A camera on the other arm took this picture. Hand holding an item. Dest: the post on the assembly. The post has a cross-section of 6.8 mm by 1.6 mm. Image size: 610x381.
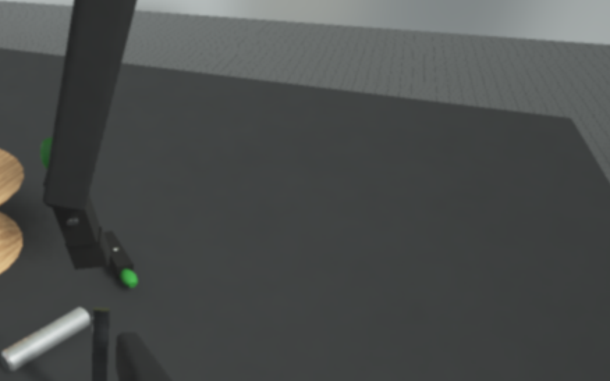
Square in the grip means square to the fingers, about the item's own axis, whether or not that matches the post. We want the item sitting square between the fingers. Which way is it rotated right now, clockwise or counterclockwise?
Right now it's rotated clockwise, by 9.2°.

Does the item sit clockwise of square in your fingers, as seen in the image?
Yes

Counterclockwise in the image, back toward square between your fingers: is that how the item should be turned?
Yes

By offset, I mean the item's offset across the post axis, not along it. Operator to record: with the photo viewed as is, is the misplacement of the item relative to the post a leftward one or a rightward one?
Leftward

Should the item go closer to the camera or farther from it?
Farther

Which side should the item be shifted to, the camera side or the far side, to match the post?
The far side, 3.9 mm.

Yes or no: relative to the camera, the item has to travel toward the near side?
No

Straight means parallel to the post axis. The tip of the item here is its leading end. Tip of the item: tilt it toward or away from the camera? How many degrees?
Toward, 7.3°

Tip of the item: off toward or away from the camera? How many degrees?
Away, 7.3°

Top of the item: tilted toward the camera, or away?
Toward

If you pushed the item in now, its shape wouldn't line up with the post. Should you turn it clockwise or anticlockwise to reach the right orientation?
Turn it anticlockwise.

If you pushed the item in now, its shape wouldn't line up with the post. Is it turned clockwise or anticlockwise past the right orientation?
It's turned clockwise past it.

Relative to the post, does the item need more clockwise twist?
No.

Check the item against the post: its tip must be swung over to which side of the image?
Left
